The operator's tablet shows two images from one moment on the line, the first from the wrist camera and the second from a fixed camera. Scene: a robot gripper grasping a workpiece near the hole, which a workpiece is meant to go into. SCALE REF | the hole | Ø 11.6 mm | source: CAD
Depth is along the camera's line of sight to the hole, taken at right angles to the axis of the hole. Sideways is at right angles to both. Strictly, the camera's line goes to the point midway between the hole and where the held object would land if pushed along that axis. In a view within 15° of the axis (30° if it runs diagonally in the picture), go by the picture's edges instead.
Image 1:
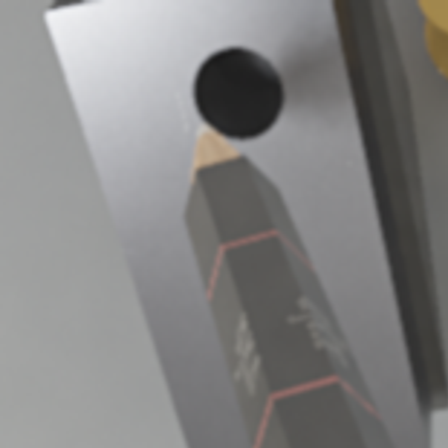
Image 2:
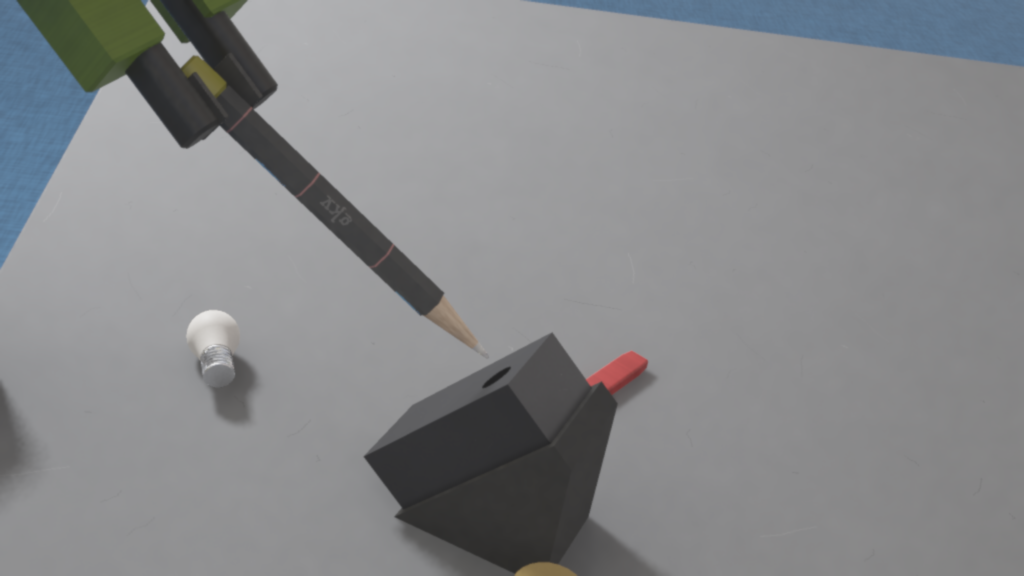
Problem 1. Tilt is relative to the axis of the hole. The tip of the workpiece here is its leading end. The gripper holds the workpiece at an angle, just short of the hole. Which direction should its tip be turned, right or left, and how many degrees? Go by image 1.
Right, 12.0 degrees
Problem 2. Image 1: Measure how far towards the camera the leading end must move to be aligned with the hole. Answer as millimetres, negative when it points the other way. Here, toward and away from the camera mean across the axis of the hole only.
3.5
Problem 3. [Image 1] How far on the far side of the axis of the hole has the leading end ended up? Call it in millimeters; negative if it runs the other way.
3.5
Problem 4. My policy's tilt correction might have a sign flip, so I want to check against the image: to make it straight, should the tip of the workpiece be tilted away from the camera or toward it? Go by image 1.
The tip should be tilted toward the camera.
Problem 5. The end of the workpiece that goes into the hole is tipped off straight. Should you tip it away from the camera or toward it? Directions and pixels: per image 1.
toward
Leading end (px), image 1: [203, 128]
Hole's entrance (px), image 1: [238, 94]
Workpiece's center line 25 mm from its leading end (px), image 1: [229, 199]
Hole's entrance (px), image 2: [496, 377]
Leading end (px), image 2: [488, 357]
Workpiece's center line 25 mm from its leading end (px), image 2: [435, 306]
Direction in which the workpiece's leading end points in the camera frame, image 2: [0.68, 0.67, 0.29]
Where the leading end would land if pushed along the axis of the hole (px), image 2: [499, 372]
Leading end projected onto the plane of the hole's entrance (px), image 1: [209, 112]
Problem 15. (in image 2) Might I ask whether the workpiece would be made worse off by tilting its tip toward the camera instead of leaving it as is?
No
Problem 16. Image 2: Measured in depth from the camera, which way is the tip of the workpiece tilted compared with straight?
Away from the camera
